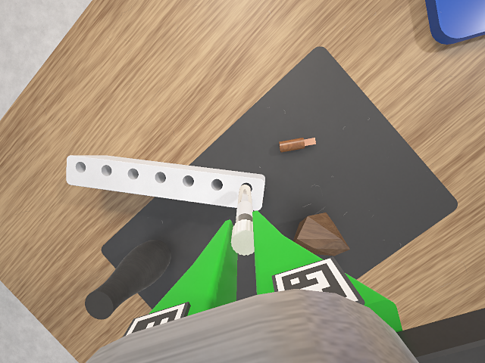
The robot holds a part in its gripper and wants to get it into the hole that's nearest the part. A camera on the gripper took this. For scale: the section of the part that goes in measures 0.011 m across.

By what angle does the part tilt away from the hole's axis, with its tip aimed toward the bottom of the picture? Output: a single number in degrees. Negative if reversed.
-6

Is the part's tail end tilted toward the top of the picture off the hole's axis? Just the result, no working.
no

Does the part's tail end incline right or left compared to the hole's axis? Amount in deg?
6° right

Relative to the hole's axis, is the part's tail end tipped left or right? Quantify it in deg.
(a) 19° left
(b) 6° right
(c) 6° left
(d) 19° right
b
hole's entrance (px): x=246, y=188
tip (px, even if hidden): x=244, y=190
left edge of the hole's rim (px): x=240, y=188
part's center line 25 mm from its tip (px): x=244, y=197
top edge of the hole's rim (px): x=246, y=182
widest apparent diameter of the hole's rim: 12 px
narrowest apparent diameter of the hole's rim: 12 px
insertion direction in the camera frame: [0.11, -0.12, 0.99]

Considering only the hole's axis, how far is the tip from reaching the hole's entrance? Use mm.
Can't tell exactly from nearly end-on: roughly 9 to 32 mm. A look from the side would help.
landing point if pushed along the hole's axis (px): x=246, y=188
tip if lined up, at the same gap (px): x=245, y=190
